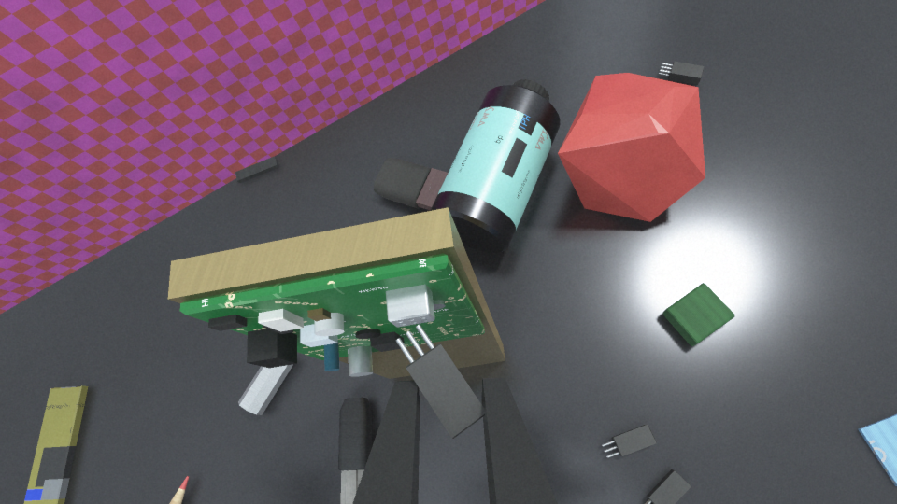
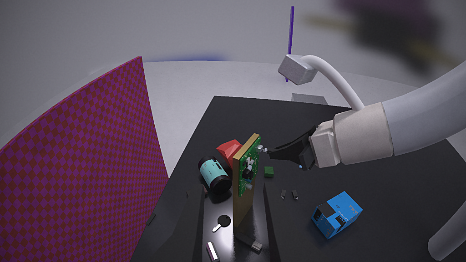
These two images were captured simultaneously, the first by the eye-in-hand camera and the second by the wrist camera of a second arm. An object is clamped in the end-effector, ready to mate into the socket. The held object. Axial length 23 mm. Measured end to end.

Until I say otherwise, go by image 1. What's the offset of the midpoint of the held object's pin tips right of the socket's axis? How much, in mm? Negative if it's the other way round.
-1.1

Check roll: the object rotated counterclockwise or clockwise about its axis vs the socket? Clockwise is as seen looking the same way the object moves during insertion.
clockwise

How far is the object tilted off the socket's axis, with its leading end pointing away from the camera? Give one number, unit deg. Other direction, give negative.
-6

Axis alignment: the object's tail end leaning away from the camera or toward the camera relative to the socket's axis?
away

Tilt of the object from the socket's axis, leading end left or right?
left

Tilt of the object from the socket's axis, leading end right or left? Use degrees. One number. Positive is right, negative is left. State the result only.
-28

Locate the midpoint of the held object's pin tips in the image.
(408, 333)

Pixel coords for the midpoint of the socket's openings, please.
(412, 321)

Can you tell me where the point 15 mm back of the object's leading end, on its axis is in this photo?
(447, 392)

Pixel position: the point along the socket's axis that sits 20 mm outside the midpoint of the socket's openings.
(421, 417)

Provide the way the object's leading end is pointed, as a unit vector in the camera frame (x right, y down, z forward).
[-0.57, -0.80, 0.20]

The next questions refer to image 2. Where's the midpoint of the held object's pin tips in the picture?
(263, 149)

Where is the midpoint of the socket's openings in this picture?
(261, 149)

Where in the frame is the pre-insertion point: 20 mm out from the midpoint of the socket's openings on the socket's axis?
(274, 153)

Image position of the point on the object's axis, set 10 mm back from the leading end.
(269, 151)

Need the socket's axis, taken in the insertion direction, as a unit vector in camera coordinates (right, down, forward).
[-0.86, -0.28, 0.42]

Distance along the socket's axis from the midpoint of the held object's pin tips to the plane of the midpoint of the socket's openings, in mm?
2.6 mm

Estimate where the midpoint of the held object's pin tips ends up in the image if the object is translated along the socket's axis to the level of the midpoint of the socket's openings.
(261, 149)

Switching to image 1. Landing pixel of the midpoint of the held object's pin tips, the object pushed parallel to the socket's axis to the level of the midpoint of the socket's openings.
(406, 321)
